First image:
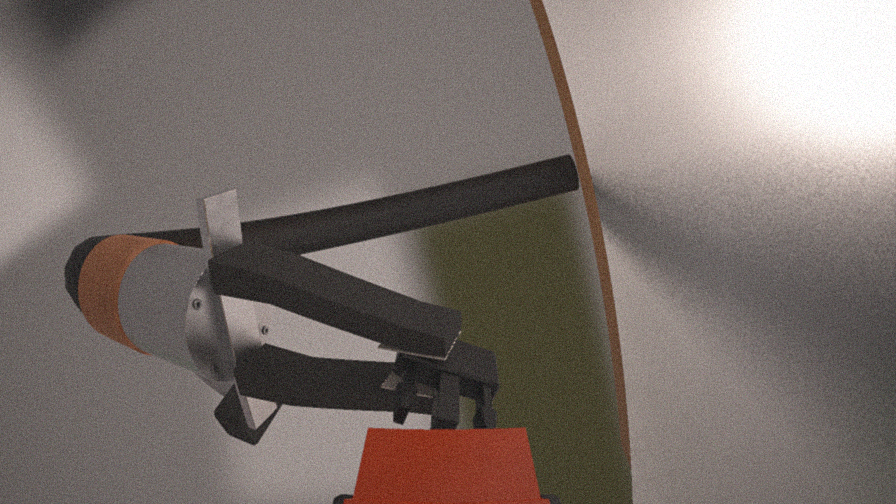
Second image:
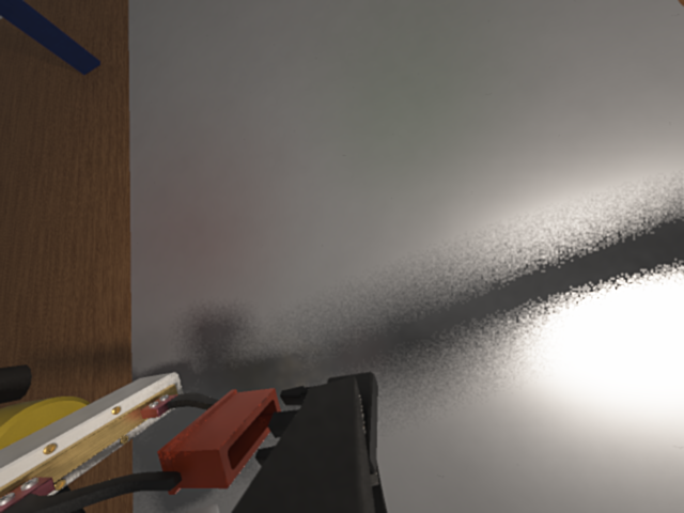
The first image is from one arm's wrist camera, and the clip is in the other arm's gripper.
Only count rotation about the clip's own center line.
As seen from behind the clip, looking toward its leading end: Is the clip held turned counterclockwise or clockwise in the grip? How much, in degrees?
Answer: 20.5 degrees counterclockwise

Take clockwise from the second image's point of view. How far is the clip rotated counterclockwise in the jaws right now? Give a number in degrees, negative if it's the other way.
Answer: 20.5
